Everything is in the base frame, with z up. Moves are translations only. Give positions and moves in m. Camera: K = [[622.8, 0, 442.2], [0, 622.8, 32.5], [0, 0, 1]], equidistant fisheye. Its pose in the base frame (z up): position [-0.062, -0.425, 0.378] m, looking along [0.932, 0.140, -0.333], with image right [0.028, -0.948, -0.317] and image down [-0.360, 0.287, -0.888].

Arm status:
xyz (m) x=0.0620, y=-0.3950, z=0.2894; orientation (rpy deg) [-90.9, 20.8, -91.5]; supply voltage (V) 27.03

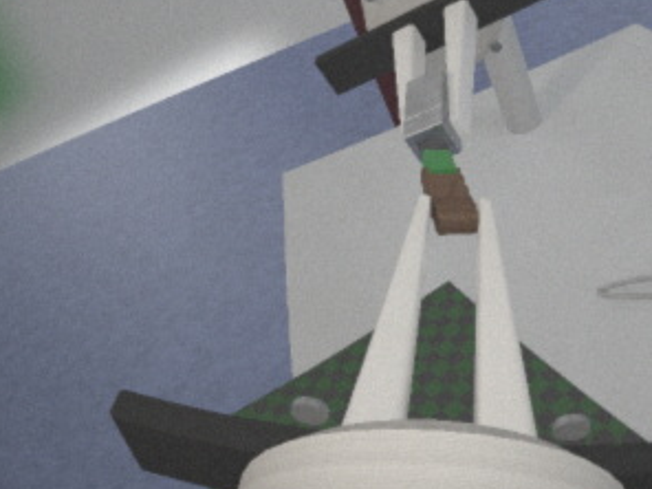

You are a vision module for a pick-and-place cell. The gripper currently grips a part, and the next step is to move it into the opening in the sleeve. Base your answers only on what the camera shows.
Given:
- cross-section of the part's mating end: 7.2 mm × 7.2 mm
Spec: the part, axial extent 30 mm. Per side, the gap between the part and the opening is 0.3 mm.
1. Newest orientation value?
[-90.9, 20.8, -91.5]
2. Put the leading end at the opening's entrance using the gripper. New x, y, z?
x=0.0706, y=-0.3939, z=0.2892
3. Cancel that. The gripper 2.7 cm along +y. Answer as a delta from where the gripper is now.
x=0.0000, y=0.0270, z=0.0000
